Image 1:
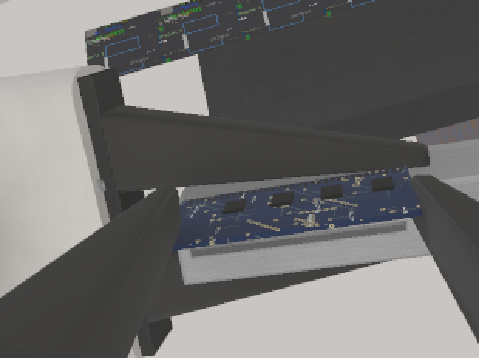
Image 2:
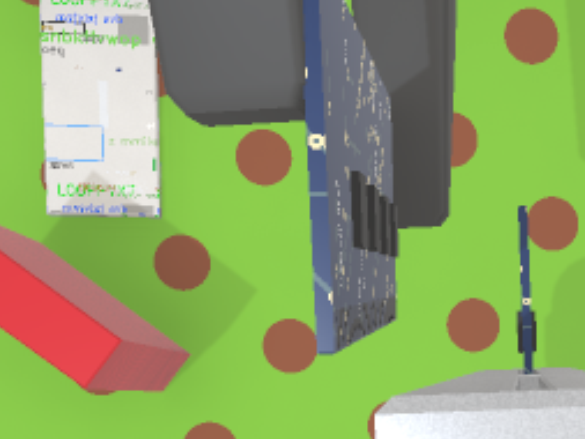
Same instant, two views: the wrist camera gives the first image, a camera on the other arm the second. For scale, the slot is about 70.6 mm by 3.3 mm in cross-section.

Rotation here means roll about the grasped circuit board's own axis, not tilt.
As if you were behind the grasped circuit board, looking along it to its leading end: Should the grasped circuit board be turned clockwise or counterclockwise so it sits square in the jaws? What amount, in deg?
8° clockwise

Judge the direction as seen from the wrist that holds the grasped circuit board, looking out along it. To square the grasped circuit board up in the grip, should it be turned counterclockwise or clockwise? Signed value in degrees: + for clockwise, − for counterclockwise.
8

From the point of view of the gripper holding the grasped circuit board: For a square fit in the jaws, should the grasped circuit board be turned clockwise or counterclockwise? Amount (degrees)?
8° clockwise

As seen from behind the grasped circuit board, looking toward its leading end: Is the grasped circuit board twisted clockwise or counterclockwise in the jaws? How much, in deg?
8° counterclockwise
